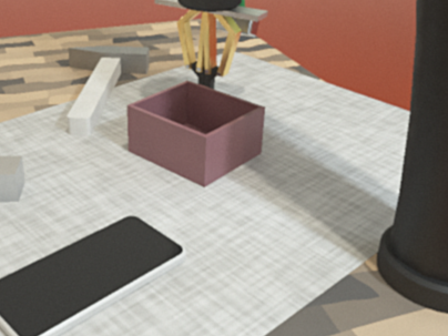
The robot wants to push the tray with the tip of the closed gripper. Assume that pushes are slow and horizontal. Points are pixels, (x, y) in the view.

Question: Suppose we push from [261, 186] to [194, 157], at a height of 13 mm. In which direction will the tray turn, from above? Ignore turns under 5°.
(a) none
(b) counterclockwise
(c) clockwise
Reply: c
